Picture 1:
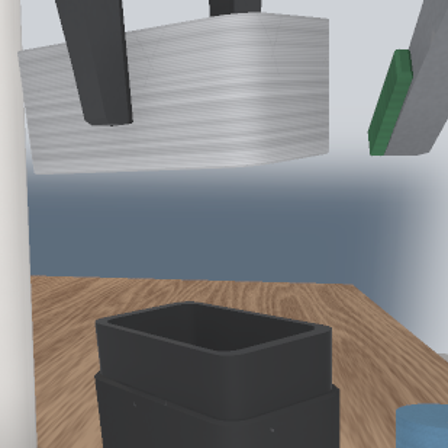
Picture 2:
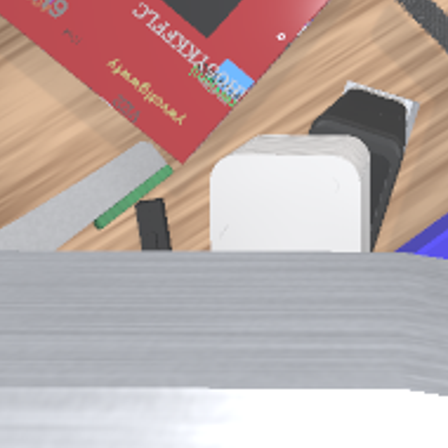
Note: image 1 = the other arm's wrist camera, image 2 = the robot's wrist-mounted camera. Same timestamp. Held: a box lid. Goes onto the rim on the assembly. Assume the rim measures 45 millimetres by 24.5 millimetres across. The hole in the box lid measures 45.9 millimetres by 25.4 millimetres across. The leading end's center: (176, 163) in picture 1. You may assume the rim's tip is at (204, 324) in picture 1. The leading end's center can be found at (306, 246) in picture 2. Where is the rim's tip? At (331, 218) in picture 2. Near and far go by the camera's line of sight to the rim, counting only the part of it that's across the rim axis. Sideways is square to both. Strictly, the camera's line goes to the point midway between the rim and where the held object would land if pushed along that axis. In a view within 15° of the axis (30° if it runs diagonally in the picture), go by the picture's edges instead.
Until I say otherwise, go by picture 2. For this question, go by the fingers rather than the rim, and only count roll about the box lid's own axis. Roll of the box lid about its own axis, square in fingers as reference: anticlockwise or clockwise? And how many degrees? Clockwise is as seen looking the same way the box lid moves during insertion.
0°
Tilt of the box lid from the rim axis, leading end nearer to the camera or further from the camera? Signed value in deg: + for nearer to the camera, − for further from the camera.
2
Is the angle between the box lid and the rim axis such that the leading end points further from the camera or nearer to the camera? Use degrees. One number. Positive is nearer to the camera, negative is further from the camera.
2
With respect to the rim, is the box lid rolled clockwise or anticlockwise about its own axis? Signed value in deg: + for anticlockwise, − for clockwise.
17
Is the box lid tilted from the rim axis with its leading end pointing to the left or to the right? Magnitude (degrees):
Right, 1°
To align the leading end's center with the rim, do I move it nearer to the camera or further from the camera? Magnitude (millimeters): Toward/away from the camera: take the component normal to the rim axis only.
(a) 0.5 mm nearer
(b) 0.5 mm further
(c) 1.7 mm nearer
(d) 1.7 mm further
d
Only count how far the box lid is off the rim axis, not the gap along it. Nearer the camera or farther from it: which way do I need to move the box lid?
Farther from it.
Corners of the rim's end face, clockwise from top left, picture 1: (87, 320), (187, 299), (341, 328), (228, 358)
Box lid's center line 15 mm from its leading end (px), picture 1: (169, 66)
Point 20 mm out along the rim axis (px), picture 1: (196, 211)
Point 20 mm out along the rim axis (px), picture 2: (319, 245)
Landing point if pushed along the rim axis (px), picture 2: (325, 208)
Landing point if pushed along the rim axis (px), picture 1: (187, 325)
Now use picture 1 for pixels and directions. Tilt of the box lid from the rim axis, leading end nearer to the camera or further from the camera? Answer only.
Further
